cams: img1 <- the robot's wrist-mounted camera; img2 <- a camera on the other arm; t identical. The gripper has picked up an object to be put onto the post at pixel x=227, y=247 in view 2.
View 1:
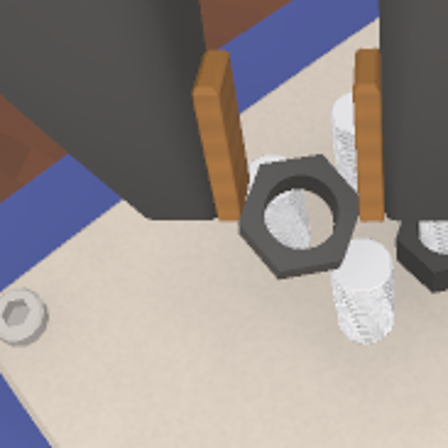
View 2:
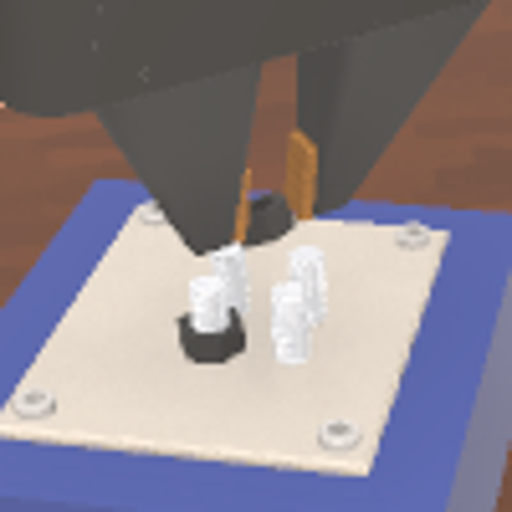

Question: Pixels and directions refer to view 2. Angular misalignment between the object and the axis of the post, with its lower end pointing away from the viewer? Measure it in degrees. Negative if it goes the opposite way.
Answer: -11
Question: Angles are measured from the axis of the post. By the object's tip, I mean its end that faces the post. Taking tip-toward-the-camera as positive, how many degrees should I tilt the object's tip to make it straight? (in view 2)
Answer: -11 degrees
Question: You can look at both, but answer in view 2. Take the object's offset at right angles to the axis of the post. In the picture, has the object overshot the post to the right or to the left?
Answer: It has overshot to the right.
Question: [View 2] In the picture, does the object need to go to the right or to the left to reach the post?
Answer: It needs to go to the left.
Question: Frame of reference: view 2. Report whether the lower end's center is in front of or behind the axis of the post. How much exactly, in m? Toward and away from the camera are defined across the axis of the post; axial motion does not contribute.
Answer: behind, 0.0001 m
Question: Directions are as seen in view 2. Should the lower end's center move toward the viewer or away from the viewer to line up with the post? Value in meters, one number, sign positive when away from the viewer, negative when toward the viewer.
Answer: -0.0001
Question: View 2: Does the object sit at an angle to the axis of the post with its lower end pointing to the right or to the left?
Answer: right
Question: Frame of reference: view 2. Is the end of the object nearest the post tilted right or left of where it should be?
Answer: right
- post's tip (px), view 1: (361, 264)
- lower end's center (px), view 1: (298, 224)
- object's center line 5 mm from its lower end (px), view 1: (301, 212)
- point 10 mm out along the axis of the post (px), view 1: (355, 206)
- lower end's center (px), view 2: (267, 234)
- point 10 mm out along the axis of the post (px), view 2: (223, 193)
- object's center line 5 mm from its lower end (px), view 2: (256, 207)
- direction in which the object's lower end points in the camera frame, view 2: [0.32, 0.87, 0.38]
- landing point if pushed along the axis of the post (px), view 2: (267, 244)
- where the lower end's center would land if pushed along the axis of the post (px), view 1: (300, 234)
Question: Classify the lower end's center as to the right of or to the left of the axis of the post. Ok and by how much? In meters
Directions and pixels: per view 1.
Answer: left, 0.0051 m
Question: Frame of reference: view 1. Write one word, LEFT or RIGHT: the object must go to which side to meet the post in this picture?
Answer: RIGHT
